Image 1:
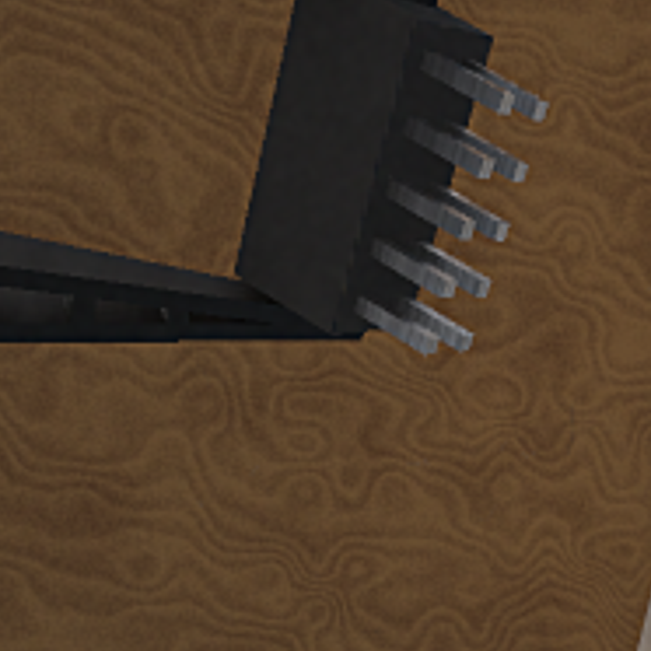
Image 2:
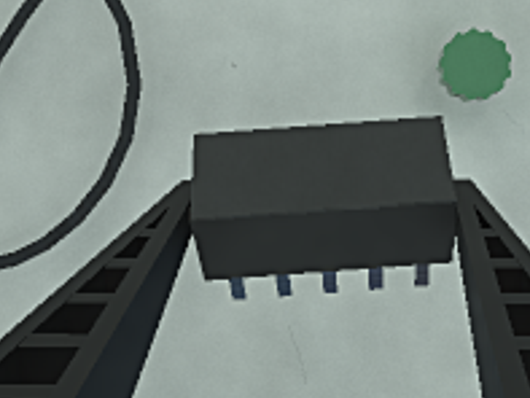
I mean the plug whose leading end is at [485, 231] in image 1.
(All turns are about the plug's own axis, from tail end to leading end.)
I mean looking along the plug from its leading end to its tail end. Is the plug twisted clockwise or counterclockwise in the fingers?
Clockwise

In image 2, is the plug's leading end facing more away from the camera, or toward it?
Away

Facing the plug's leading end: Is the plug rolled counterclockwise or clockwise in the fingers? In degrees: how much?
5° clockwise

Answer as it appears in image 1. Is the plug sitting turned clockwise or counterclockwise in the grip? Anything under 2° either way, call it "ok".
Clockwise
